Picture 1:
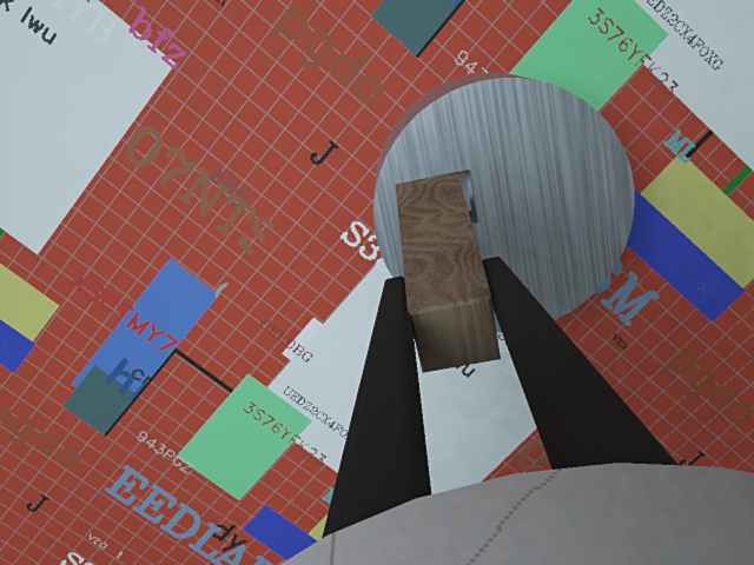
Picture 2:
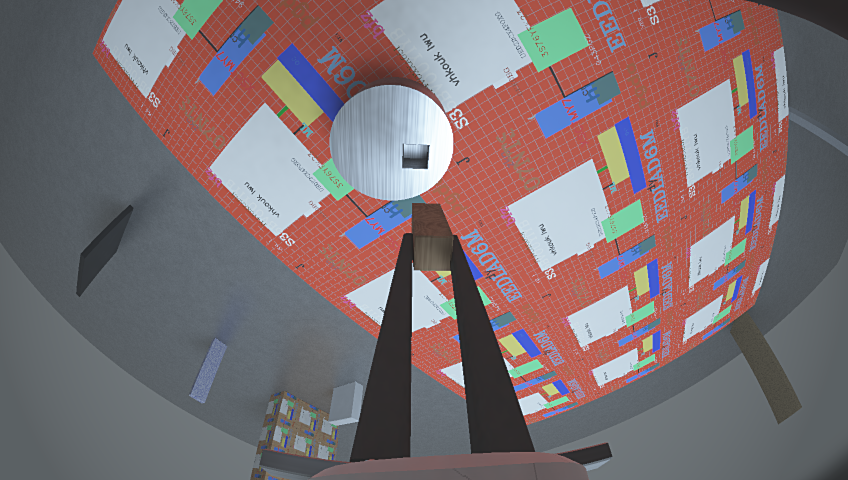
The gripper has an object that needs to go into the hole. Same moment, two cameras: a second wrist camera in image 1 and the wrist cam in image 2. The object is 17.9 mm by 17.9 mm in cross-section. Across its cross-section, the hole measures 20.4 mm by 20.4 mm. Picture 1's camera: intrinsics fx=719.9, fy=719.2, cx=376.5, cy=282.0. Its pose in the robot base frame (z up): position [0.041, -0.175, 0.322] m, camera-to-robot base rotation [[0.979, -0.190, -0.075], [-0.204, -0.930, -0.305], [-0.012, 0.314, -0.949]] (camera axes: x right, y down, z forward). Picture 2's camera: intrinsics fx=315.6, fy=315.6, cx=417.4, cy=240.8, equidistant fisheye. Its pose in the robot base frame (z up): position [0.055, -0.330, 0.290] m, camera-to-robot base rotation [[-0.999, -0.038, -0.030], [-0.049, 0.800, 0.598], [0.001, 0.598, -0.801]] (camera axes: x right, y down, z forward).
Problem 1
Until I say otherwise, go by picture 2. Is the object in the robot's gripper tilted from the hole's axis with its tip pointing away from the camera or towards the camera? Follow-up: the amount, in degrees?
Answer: 16° away
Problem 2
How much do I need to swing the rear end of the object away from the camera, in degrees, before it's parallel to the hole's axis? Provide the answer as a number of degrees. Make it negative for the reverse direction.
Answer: 16
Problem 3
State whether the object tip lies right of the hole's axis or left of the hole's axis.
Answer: Right
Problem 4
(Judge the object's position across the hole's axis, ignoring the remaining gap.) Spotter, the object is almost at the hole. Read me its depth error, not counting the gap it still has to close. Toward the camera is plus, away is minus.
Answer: -15.7 mm
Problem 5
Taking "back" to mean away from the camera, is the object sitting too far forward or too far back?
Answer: too far back
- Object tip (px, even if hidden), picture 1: [431, 204]
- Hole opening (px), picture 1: [447, 202]
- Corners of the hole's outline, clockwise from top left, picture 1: [416, 181], [469, 171], [478, 222], [425, 233]
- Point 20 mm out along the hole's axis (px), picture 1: [451, 214]
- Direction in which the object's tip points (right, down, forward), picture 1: [-0.02, -0.56, 0.83]
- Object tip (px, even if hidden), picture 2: [425, 216]
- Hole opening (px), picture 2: [415, 156]
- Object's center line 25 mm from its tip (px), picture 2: [428, 228]
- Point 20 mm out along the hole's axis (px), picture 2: [415, 166]
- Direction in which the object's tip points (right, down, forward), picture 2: [-0.04, -0.36, 0.93]
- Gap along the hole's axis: 65.9 mm
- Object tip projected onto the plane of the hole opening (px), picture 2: [423, 174]
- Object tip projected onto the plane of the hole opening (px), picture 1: [420, 167]
